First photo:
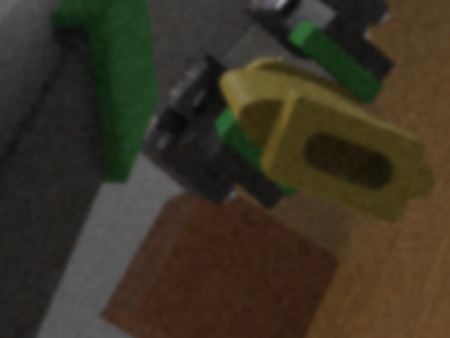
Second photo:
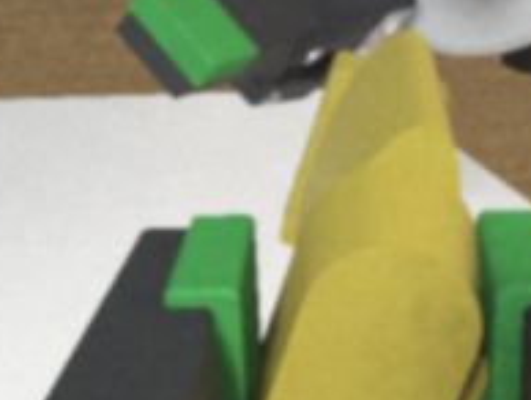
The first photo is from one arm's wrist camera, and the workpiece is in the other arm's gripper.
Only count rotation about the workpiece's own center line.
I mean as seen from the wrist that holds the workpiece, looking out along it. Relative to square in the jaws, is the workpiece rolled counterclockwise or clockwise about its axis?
clockwise

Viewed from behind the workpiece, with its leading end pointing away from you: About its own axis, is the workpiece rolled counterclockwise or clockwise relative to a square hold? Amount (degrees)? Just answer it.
20° clockwise
